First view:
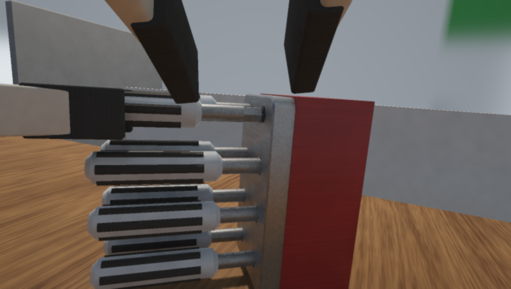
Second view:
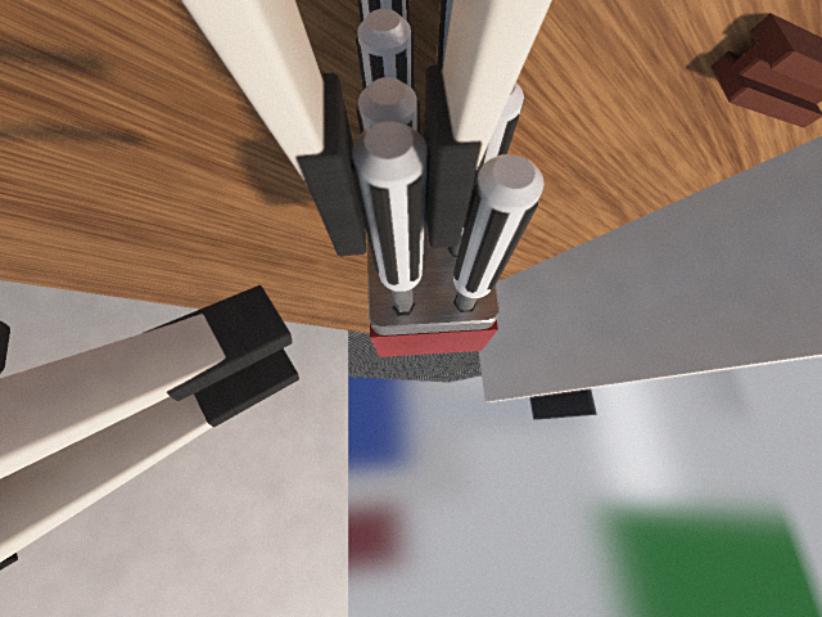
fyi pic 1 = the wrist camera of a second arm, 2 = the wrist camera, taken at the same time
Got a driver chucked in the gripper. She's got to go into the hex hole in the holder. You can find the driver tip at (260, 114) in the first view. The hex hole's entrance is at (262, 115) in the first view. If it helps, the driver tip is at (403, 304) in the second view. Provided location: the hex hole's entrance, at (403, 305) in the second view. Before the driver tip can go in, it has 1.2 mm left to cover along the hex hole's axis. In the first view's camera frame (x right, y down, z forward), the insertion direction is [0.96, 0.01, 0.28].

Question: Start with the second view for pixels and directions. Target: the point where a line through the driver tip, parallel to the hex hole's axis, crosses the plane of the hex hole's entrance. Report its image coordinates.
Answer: (403, 305)
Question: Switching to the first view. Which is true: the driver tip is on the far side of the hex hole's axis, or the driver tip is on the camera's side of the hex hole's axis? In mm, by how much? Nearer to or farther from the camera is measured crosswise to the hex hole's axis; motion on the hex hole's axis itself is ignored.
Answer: 0.2 mm to the far side
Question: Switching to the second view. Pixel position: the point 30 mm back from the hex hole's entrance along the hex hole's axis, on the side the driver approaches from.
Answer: (400, 278)
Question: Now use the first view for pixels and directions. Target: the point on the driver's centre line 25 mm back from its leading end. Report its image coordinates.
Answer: (214, 112)
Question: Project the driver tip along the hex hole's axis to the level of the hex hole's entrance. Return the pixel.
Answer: (262, 114)
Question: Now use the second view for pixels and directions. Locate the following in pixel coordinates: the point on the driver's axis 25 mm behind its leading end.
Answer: (401, 282)
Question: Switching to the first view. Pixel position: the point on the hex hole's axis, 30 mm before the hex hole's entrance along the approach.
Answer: (207, 112)
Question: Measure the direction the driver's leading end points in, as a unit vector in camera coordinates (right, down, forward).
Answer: [0.96, 0.01, 0.28]
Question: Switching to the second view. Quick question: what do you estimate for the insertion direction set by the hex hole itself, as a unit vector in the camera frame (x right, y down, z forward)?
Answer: [0.01, 0.34, 0.94]
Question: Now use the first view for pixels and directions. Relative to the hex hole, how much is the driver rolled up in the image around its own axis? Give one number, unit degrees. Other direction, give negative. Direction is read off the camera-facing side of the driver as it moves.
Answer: 2
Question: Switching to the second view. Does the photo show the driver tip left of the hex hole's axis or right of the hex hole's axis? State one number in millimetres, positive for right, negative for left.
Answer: 0.2
